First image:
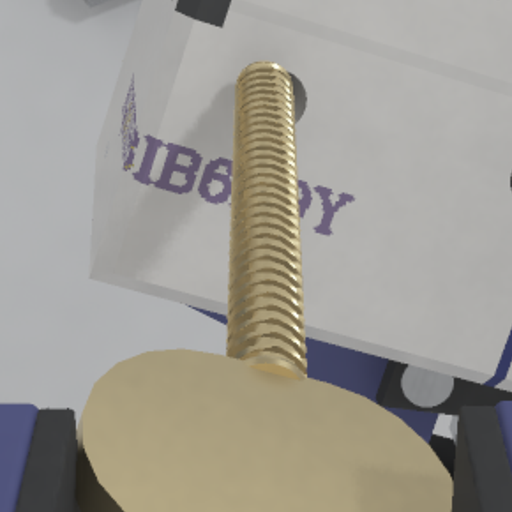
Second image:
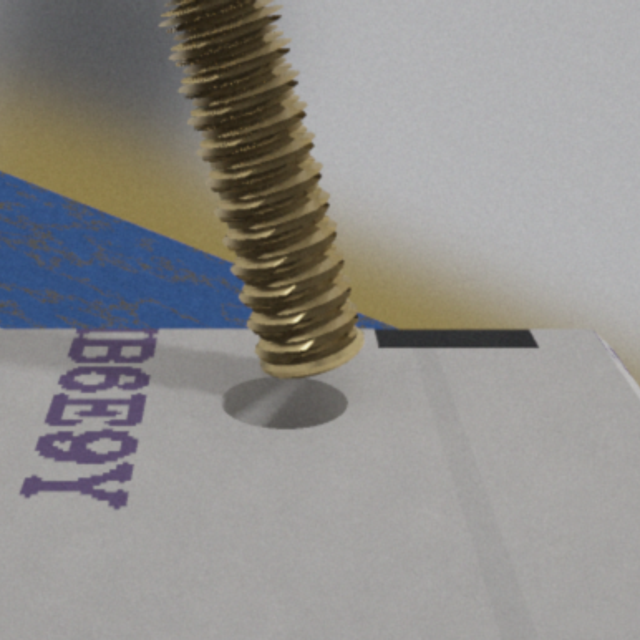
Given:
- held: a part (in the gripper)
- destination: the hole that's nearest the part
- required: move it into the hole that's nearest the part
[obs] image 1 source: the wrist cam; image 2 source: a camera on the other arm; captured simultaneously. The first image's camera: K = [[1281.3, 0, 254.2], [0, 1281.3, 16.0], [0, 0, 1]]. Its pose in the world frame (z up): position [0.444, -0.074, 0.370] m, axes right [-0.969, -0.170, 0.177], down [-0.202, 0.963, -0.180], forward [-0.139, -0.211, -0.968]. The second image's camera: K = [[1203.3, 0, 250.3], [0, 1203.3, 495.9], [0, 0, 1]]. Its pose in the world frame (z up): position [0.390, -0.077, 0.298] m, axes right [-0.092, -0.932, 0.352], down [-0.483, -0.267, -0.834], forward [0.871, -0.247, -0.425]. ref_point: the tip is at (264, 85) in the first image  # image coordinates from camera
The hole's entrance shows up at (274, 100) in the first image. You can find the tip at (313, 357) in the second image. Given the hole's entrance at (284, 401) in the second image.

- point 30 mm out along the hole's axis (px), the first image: (352, 253)
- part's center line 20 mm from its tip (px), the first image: (265, 255)
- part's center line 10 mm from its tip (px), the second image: (237, 76)
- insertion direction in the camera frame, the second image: [0.00, 0.87, 0.48]
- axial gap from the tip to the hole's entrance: 1.2 mm
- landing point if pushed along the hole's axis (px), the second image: (312, 387)
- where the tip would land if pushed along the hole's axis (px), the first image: (262, 81)
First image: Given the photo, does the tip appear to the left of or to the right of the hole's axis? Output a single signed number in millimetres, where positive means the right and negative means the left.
-0.9
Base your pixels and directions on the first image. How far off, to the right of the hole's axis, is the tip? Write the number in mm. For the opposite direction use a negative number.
-0.9
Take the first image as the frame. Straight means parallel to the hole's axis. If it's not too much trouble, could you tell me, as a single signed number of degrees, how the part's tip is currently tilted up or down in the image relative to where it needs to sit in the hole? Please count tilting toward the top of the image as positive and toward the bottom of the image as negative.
+14°
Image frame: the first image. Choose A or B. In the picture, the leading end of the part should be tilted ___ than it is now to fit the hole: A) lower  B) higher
A
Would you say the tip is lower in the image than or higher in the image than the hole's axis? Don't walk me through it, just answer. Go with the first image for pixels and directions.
higher
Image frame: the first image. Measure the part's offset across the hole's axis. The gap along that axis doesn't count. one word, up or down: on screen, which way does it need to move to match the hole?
down
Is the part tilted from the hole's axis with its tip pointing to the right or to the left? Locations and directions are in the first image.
right
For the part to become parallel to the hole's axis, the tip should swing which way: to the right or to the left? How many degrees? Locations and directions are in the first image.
6 degrees left
